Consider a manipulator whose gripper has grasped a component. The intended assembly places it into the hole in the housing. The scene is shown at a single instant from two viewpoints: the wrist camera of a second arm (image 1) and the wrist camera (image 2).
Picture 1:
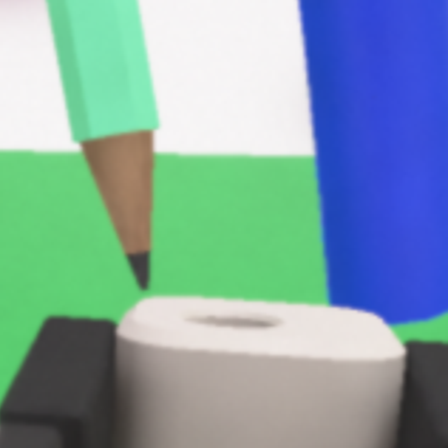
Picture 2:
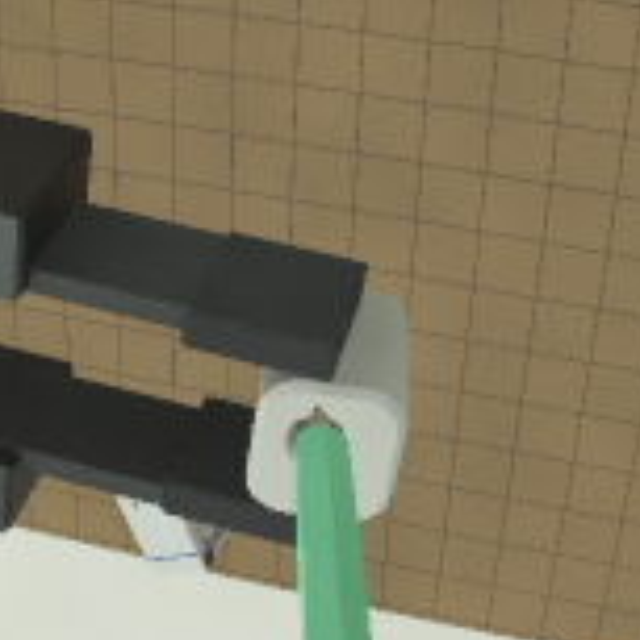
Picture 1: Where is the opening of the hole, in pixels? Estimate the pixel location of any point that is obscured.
x=230, y=318

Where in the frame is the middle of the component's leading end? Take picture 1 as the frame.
x=144, y=290

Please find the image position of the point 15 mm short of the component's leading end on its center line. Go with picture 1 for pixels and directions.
x=115, y=131

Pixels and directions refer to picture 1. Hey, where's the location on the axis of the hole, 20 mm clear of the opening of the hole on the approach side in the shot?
x=245, y=104

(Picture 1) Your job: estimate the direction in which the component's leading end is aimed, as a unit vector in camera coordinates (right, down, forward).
[0.17, 0.98, 0.11]

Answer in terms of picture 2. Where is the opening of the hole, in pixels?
x=316, y=442

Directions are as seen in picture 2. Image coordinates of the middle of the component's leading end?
x=317, y=408

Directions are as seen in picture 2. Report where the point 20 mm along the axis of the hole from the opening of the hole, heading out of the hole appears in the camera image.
x=308, y=525

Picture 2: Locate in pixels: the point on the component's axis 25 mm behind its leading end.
x=323, y=479

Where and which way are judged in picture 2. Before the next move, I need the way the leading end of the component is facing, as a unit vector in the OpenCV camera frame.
[0.02, -0.32, 0.95]

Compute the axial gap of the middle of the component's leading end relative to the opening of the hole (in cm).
0.23

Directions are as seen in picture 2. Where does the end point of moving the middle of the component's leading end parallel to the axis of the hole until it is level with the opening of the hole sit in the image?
x=318, y=399

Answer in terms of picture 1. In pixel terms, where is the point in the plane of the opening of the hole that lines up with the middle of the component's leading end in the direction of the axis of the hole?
x=143, y=314

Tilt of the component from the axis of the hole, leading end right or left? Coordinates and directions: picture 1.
right

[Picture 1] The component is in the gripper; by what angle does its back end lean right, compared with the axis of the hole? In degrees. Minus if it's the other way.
-14

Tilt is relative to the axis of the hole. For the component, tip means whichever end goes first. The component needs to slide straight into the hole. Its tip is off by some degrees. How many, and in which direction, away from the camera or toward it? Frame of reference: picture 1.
4 degrees, toward the camera.

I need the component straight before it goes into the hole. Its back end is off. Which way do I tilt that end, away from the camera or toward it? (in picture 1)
Toward the camera.

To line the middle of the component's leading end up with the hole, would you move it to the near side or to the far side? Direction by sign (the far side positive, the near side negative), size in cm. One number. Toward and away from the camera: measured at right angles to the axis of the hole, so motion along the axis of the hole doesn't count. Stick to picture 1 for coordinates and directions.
0.07
